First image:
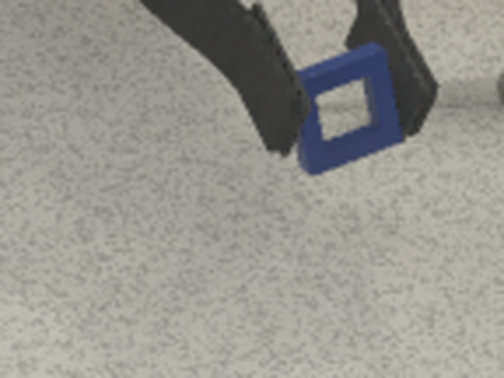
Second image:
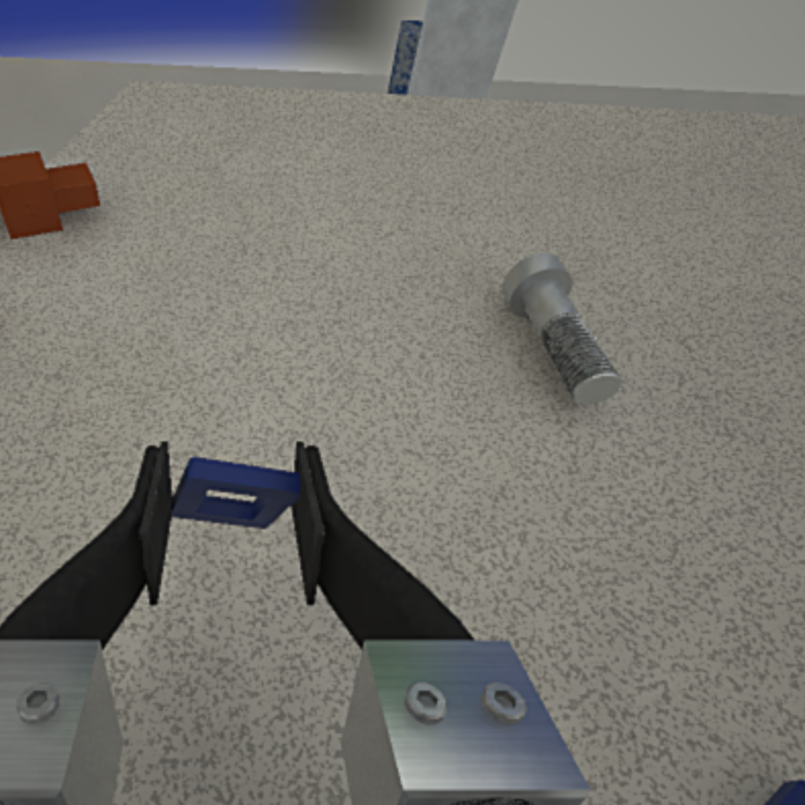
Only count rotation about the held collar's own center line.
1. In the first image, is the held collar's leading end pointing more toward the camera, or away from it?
Toward

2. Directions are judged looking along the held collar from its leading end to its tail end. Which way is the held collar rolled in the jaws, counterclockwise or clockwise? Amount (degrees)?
Counterclockwise, 15°

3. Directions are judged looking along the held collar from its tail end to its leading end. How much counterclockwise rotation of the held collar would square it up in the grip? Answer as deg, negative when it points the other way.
+15

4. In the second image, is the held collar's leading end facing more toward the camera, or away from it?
Away

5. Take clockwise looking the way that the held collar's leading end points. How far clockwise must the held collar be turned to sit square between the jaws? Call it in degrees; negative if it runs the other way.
-15
